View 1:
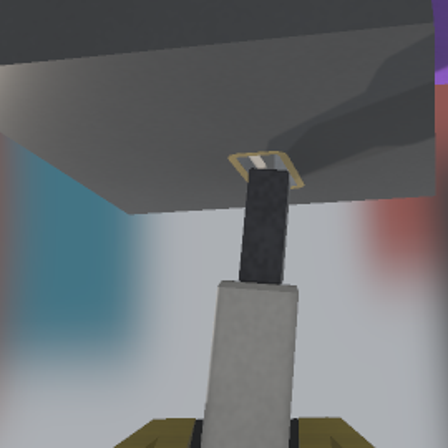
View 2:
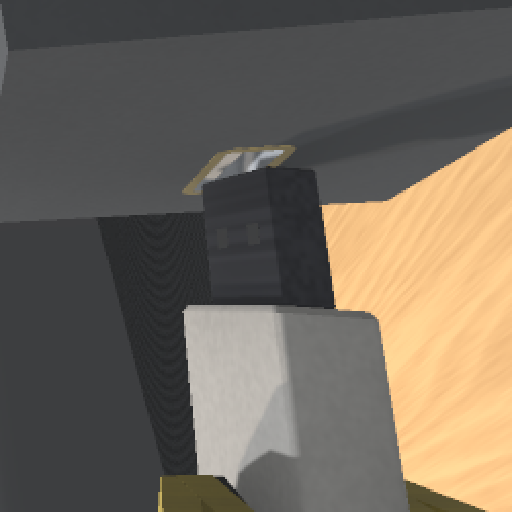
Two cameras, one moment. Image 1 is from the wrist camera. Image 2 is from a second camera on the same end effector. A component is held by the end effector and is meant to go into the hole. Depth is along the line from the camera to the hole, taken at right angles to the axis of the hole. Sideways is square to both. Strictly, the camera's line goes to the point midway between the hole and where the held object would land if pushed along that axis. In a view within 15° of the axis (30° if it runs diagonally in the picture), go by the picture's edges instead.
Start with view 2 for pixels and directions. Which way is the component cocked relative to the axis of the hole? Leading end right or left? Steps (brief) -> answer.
Leading end at [254, 177]
20 mm back along its center line: [281, 404]
If it were straight, that would be at [323, 405]
The difference has a component of 41.2 px left
At about 13.26 px/mm, that's 41.2 / 13.26 = 3.1 mm
Its rear end leans asin(3.1 / 20) = 9° that way, so its leading end points right
=> right

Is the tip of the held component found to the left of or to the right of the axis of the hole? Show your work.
Leading end at [254, 177], hole at [235, 171]
Gap along the axis ≈ 1.3 mm
Pushed straight in, it lands at [250, 164]
Its miss has a component of 16.8 px right
Scale that way ≈ 11.51 px/mm
Offset = 16.8 / 11.51 = 1.5 mm
=> right

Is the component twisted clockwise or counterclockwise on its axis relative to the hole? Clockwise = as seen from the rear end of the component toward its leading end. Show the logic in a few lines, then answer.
Across its leading end, its midline runs from [230, 175] to [277, 178]
Matched to the hole, that would run from [228, 176] to [280, 178]
So it's rolled about 11° clockwise
=> clockwise

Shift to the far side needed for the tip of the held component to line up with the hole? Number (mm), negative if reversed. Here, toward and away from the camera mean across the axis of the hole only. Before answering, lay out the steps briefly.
View 2: leading end at [254, 177], hole at [235, 171]
View 1: leading end at [271, 176], hole at [268, 172]
Let g be the gap along the axis, d the offset away from view 2's camera, and s the offset to the right in view 2
s ≈ 1.5 mm
In view 2 it looks 0.8 mm out along the axis: 0.96 g + 0.27 d = 0.8
In view 1 it looks 0.3 mm across the axis (right is positive): 0.55 d + 0.83 s = 0.3
Solving: g = 1.3 mm, d = -1.7 mm
=> +1.7

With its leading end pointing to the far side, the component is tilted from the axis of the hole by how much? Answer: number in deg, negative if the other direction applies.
-6

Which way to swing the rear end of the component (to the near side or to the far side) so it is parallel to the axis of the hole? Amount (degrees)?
6° to the near side

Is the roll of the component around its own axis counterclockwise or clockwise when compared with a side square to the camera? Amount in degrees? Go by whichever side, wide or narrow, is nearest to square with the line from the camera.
30° clockwise

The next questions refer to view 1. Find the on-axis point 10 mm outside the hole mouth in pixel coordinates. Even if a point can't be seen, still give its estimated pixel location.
[267, 255]

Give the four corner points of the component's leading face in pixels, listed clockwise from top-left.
[248, 167], [289, 170], [290, 184], [255, 182]

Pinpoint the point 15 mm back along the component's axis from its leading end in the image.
[259, 311]

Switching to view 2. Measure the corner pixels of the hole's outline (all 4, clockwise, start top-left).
[227, 152], [285, 148], [242, 188], [191, 191]

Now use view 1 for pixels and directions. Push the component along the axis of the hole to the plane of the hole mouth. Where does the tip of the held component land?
[271, 166]

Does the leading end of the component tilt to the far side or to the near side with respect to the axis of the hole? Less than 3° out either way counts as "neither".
near side

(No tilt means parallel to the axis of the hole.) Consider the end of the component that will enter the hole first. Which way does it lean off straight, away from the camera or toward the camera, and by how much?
Toward the camera, 10°
